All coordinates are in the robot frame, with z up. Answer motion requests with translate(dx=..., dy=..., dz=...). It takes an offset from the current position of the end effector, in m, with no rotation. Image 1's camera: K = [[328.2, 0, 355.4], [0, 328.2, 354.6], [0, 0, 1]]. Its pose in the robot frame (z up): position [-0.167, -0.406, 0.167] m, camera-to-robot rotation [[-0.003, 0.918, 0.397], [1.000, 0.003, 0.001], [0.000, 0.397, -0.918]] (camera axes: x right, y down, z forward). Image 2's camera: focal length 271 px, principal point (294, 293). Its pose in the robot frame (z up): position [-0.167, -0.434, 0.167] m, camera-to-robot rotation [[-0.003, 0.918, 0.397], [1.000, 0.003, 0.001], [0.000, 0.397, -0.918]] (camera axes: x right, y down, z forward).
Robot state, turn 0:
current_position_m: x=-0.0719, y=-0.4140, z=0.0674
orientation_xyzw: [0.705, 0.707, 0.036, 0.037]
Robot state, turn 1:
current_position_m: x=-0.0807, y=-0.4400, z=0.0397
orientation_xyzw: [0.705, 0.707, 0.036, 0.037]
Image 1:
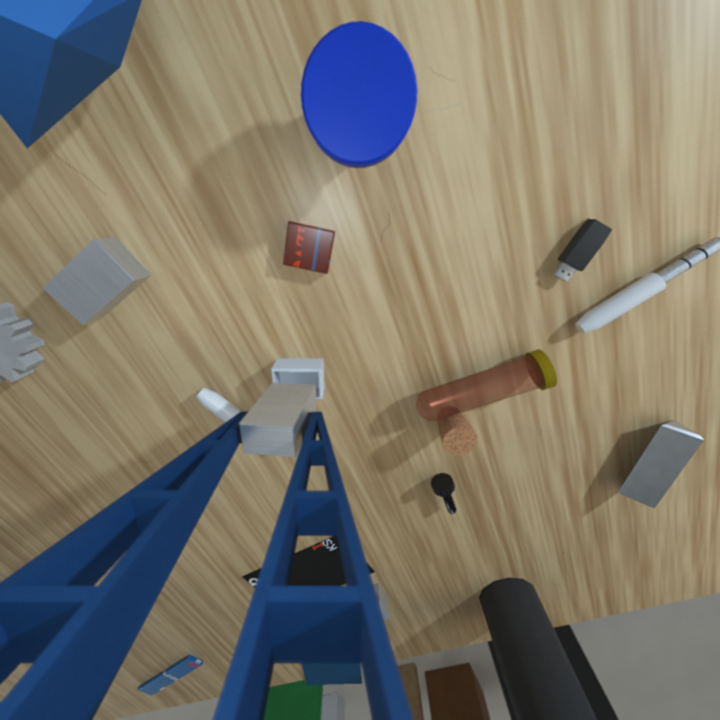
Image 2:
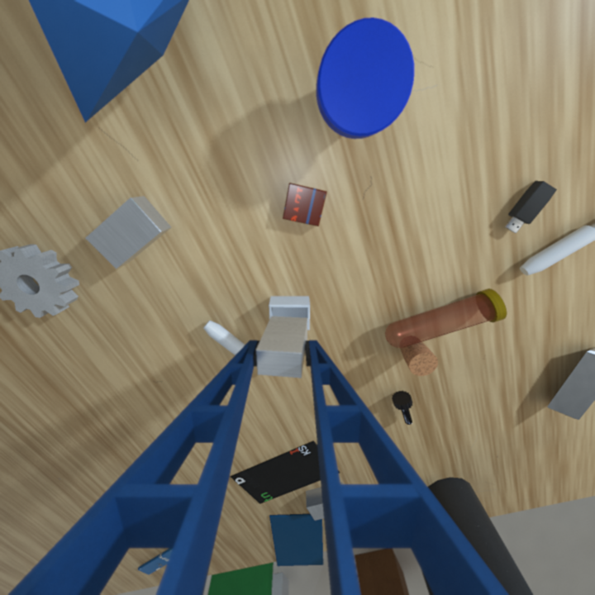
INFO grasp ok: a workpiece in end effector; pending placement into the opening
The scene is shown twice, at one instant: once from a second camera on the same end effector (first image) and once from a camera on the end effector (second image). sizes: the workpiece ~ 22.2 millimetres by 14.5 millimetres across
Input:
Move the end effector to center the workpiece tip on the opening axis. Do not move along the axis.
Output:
translate(dx=-0.0020, dy=0.0000, dz=0.0000)

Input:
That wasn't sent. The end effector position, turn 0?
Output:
x=-0.0719, y=-0.4140, z=0.0674

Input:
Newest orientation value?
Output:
[0.705, 0.707, 0.036, 0.037]
